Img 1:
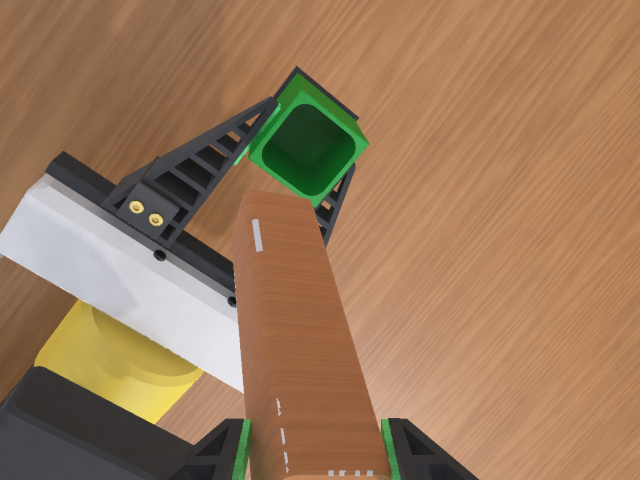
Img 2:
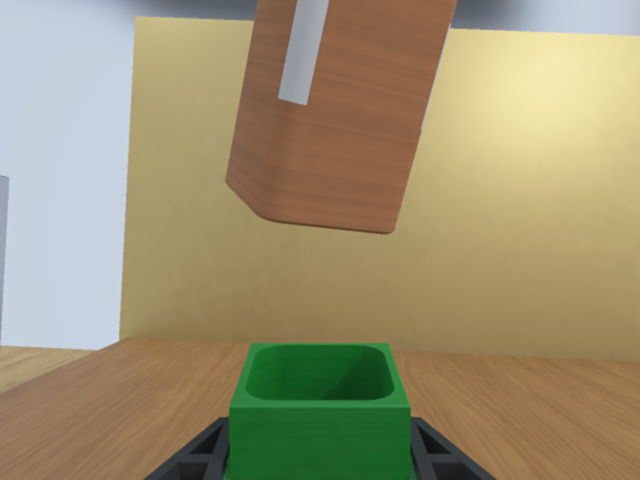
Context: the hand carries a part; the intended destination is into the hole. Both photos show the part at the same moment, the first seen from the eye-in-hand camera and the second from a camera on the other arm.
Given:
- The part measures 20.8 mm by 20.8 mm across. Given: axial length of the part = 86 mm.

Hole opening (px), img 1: (308, 151)
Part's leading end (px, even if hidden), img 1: (271, 222)
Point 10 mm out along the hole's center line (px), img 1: (310, 159)
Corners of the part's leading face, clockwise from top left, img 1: (245, 189), (312, 199), (295, 253), (231, 245)
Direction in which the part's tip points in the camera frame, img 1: [-0.17, -0.60, 0.78]
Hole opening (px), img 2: (320, 369)
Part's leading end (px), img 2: (305, 207)
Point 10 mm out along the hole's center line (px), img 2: (320, 317)
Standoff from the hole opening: 32.3 mm
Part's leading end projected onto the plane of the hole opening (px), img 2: (306, 414)
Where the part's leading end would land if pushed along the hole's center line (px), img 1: (272, 187)

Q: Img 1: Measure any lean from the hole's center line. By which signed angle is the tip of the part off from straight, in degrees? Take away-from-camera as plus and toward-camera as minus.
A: -13°

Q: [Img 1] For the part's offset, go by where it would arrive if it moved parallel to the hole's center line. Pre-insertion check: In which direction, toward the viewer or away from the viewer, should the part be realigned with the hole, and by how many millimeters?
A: Toward the viewer, 11.7 mm

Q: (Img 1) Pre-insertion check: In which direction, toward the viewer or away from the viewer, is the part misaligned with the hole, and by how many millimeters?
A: Away from the viewer, 11.7 mm

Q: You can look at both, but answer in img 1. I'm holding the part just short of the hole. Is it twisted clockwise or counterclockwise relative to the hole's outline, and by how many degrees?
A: Counterclockwise, 24 degrees.

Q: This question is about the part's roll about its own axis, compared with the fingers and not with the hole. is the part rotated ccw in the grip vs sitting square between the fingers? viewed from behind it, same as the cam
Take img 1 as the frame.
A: no

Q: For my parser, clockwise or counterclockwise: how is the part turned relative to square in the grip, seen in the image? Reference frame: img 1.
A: clockwise

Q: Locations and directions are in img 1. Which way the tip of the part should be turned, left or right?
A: It should be turned to the right.

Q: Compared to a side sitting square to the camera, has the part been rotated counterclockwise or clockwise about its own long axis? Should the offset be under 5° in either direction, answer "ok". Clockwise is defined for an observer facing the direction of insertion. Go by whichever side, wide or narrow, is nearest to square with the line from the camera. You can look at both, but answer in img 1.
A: Clockwise

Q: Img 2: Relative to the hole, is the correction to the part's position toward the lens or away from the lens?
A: Away from the lens

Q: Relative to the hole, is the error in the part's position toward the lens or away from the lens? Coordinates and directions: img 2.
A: Toward the lens
